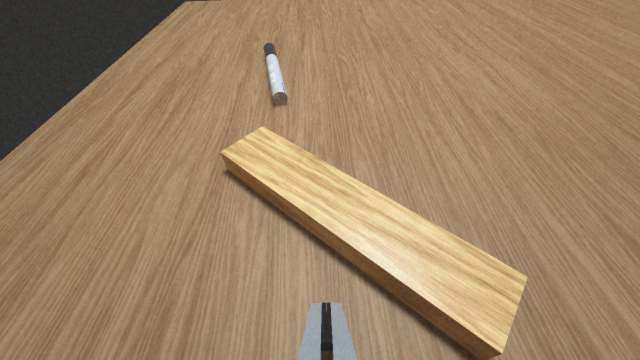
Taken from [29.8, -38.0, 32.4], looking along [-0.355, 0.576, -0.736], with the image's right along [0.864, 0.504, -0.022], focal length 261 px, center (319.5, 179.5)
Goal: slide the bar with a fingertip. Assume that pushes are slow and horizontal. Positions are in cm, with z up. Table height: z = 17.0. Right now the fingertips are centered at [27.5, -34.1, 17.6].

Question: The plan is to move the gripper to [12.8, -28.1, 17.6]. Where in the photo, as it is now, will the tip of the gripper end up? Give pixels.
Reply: [212, 152]

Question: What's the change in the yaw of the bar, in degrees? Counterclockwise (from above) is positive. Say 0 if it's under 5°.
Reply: 0
